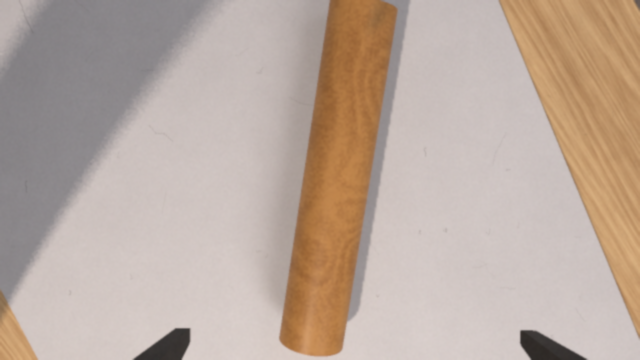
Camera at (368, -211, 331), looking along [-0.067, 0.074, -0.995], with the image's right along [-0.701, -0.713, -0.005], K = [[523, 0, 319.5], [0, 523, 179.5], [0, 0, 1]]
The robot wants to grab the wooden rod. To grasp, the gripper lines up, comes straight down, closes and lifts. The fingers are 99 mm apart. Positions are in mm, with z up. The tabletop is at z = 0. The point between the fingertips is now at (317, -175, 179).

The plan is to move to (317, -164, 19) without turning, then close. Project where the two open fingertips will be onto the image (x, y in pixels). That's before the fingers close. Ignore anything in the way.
(244, 242) and (407, 243)

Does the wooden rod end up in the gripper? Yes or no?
Yes

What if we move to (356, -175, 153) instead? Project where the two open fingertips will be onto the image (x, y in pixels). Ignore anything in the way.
(128, 227) and (415, 228)

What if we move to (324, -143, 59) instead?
(195, 275) and (381, 276)

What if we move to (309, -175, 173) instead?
(212, 343) and (529, 346)
